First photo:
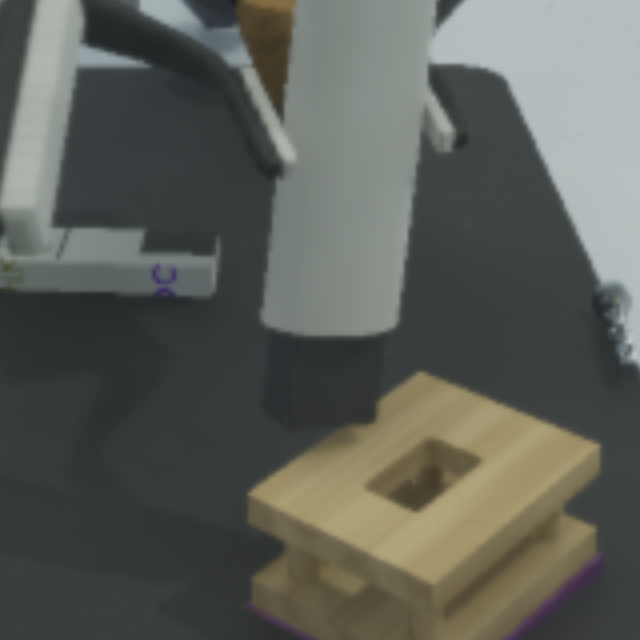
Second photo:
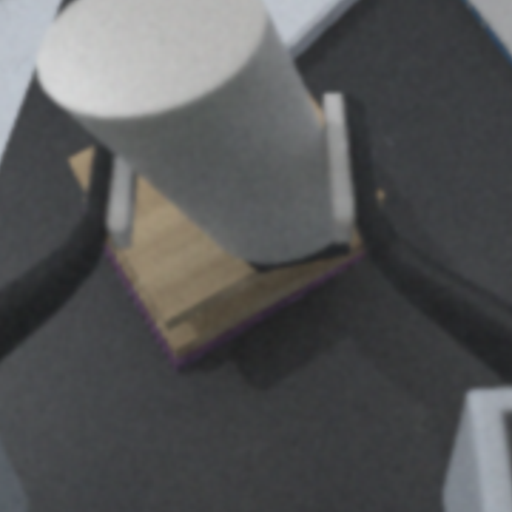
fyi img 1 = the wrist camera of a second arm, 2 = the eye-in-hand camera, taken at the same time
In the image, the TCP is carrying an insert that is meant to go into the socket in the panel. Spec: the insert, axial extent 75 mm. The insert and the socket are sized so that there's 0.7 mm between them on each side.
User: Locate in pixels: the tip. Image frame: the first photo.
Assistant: (318,417)
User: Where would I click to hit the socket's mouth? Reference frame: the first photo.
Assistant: (423,473)
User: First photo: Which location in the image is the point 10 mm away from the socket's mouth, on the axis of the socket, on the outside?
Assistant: (423,415)
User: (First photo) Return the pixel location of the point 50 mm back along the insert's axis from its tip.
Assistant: (357,86)
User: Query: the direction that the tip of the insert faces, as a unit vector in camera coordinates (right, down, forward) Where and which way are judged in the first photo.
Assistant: [-0.11, 0.96, 0.24]
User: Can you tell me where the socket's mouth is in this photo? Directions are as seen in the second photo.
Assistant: (228,172)
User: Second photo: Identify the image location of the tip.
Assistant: (300,237)
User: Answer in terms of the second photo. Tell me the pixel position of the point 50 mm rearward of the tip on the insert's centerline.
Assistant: (220,132)
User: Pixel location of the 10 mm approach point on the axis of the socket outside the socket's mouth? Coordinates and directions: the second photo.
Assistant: (226,143)
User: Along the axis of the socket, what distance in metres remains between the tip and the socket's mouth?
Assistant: 0.0040 m
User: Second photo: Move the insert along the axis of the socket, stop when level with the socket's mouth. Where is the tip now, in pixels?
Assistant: (299,247)
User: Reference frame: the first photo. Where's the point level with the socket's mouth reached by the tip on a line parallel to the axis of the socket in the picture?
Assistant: (319,440)
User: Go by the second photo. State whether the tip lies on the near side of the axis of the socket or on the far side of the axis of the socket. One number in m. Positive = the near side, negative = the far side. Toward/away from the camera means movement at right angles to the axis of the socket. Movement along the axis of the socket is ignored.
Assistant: 0.0136
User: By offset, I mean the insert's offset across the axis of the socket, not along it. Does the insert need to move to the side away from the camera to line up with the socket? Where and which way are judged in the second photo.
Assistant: Yes
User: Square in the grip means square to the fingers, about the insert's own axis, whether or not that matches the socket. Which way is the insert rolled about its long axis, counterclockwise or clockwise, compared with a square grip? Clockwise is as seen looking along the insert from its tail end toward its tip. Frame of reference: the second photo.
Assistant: Counterclockwise
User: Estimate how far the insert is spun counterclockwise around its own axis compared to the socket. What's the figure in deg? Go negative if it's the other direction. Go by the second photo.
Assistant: -23
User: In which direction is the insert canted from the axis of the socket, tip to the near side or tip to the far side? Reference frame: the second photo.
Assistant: Far side
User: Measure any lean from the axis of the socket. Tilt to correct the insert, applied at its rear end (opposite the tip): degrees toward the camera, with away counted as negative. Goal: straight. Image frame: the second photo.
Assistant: -10°
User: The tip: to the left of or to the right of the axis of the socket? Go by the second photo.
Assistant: Right
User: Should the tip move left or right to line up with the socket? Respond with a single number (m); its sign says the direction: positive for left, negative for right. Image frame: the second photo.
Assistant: 0.0111
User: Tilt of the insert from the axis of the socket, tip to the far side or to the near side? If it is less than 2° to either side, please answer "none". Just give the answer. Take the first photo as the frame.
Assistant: Near side
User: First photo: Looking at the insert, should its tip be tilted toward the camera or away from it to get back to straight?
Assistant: away
